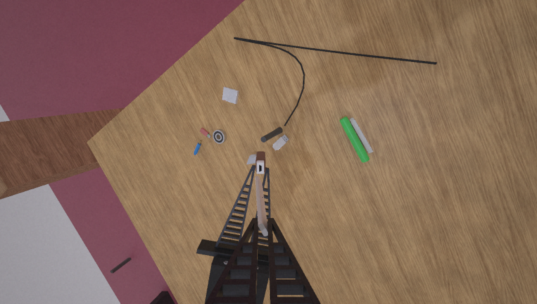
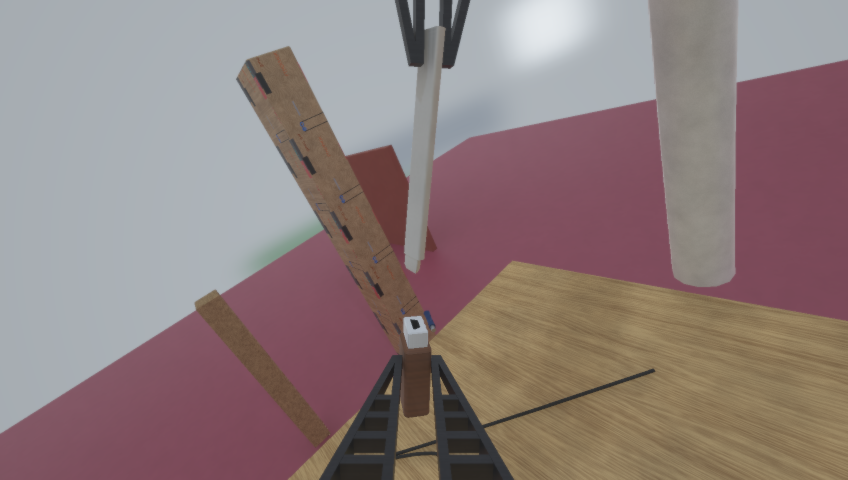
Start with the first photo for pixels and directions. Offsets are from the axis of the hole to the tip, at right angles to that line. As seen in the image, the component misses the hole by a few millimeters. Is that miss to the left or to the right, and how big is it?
To the left, 1.5 mm
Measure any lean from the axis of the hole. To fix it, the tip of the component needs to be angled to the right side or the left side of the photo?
It needs to be angled to the right side.
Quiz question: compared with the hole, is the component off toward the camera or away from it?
Away from it
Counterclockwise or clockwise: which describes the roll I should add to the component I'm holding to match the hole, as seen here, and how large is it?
Clockwise, 26°.
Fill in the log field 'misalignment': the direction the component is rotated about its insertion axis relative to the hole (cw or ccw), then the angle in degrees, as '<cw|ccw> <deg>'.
ccw 26
